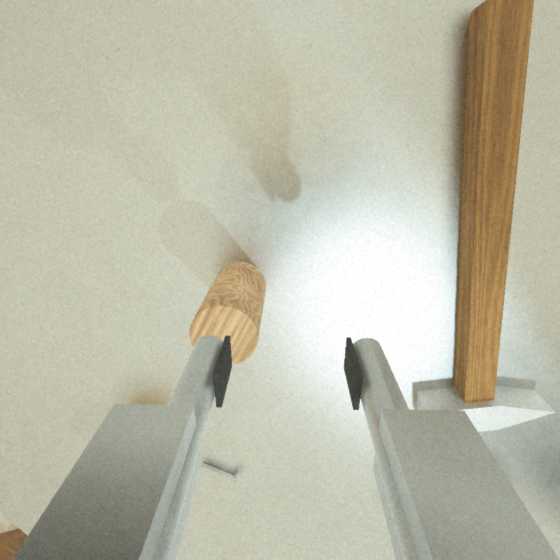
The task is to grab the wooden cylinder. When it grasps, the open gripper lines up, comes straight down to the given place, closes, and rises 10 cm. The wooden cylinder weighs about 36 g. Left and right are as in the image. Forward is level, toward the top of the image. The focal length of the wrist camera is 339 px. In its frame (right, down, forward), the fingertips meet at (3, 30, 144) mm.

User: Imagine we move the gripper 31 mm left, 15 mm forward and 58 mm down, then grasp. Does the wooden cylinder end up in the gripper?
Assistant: No.

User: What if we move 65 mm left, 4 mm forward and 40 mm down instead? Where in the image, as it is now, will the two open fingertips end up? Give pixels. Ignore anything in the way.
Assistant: (122, 299) and (211, 300)

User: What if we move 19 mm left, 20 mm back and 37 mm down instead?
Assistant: (209, 341) and (297, 342)

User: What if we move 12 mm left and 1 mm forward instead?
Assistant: (202, 348) and (315, 349)

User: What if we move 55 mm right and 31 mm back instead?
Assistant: (354, 409) and (460, 411)

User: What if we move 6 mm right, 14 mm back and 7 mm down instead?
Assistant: (248, 367) and (353, 369)

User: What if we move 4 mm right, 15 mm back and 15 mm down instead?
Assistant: (245, 359) and (345, 360)

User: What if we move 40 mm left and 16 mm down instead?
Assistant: (151, 329) and (253, 330)

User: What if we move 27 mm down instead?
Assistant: (239, 319) and (336, 320)
